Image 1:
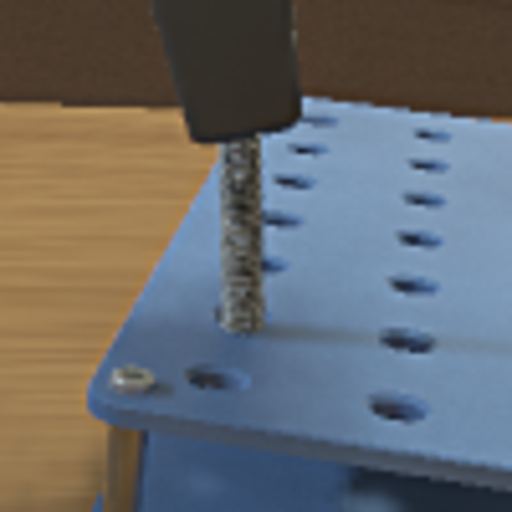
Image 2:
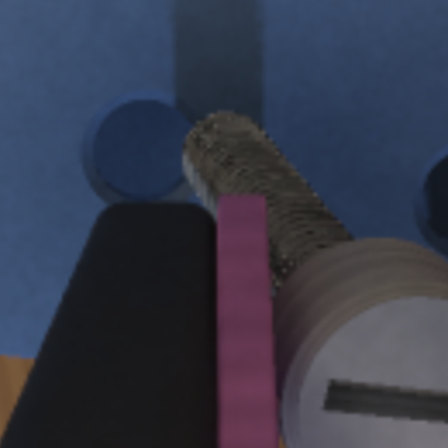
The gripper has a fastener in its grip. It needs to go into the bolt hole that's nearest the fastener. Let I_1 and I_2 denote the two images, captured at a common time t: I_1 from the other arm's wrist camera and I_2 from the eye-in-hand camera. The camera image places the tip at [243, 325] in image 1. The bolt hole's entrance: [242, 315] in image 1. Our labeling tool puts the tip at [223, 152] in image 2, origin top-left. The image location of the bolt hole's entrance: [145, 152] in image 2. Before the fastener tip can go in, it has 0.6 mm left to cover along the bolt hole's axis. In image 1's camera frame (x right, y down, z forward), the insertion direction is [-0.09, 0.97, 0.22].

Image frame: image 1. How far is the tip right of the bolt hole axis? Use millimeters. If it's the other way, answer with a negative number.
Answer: 0
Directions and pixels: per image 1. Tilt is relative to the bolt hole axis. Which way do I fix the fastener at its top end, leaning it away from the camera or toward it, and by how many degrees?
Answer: Away from the camera, 6°
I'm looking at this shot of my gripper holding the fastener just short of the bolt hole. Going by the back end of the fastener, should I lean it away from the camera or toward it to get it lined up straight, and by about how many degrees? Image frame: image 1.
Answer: Away from the camera, 6°
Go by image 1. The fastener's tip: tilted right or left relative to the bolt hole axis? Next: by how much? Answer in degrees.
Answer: 6° right
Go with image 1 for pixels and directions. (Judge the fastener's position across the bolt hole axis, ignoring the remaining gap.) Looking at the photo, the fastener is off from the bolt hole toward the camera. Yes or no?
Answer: Yes
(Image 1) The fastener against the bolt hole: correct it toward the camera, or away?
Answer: away
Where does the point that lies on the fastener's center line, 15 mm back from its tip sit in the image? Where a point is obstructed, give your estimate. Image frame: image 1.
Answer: [241, 224]
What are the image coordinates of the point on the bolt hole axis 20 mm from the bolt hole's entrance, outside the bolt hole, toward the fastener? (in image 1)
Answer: [256, 177]
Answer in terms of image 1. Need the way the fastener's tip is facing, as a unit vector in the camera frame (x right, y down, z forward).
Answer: [0.04, 0.95, 0.31]
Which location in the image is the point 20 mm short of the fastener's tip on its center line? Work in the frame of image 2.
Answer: [302, 260]
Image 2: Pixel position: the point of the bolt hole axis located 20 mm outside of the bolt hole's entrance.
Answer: [173, 219]
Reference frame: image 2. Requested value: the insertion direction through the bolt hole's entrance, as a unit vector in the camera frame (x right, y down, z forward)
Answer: [-0.12, -0.11, 0.99]
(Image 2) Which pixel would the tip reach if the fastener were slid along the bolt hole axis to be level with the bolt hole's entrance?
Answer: [222, 150]
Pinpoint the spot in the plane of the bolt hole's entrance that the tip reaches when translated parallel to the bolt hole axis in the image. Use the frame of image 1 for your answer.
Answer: [243, 329]
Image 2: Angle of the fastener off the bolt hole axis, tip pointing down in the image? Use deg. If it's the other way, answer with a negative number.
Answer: -7
